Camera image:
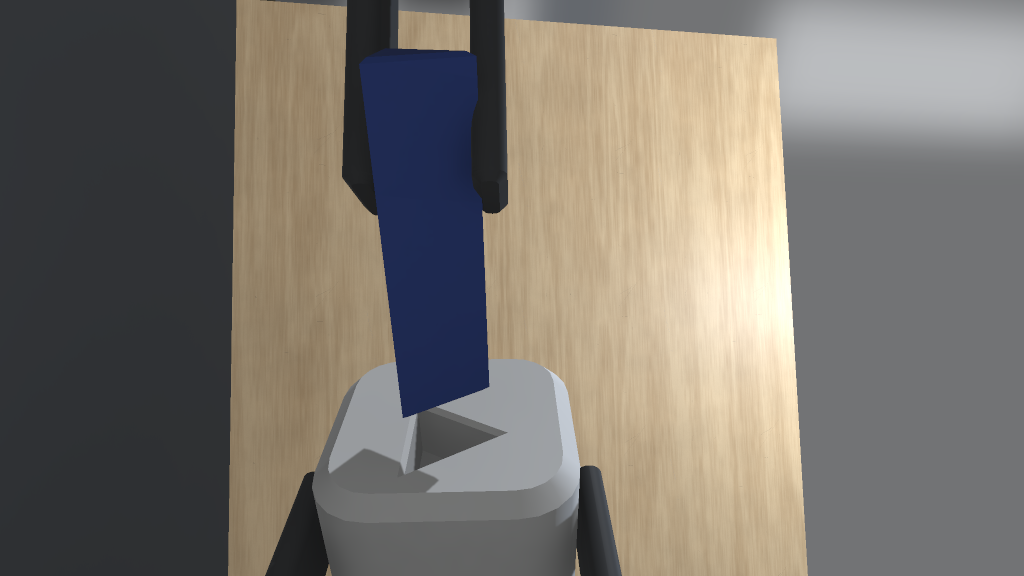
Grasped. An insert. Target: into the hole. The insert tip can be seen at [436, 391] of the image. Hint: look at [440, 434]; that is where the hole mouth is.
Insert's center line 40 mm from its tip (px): [407, 64]
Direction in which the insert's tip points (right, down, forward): [0.02, 0.89, 0.45]
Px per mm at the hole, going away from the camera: 4.8
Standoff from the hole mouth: 7.2 mm
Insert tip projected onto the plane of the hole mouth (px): [440, 434]
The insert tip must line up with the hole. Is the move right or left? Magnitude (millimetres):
0.0 mm
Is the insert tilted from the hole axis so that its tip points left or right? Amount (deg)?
0°
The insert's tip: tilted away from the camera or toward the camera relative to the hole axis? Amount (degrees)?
0°
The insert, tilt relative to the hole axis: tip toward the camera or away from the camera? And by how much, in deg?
0°
